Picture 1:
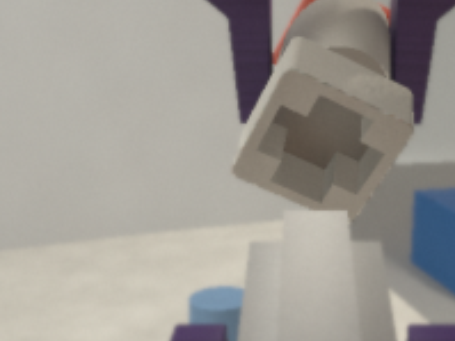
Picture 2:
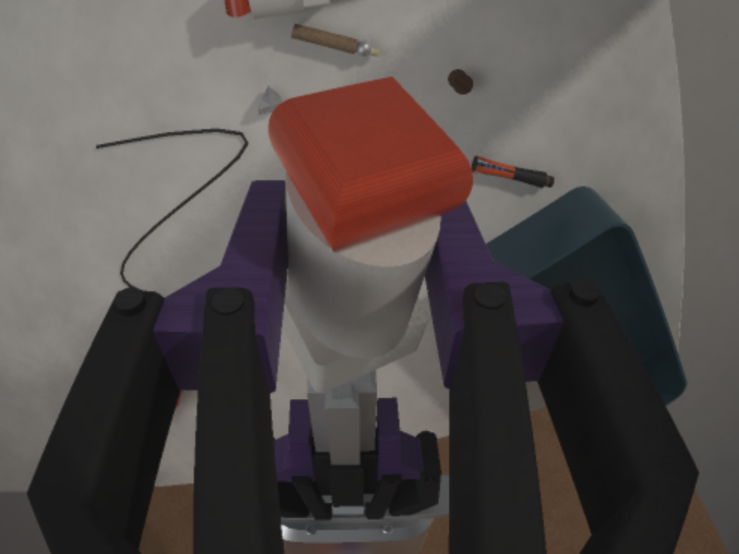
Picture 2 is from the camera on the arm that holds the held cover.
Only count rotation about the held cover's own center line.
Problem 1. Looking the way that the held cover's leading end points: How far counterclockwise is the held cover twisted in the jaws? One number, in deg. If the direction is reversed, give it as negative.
+25.8

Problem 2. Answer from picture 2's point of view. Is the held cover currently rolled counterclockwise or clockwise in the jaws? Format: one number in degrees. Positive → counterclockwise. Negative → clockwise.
+25.8

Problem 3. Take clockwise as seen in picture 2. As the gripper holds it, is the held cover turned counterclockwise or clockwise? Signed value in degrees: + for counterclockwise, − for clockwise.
+25.8
